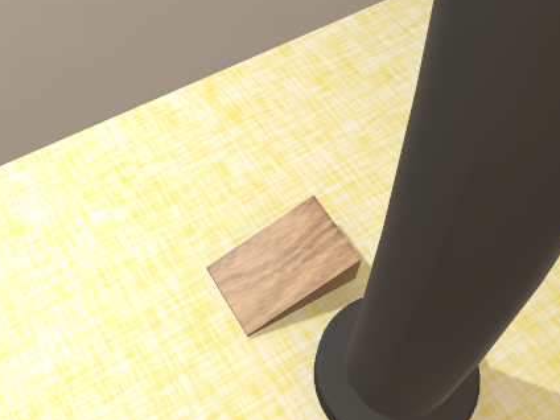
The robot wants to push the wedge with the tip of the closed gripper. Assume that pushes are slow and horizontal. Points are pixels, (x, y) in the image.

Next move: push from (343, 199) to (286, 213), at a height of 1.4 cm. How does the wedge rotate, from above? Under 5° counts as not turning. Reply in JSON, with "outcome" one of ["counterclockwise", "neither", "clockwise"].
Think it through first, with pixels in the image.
In the image, it goes mostly left.
The center of mass is at (295, 260). Projected to the push's height, it's at (296, 256).
The push's line passes above the center of mass.
Pushing left, above the center of mass, turns it counterclockwise.
Answer: {"outcome": "counterclockwise"}
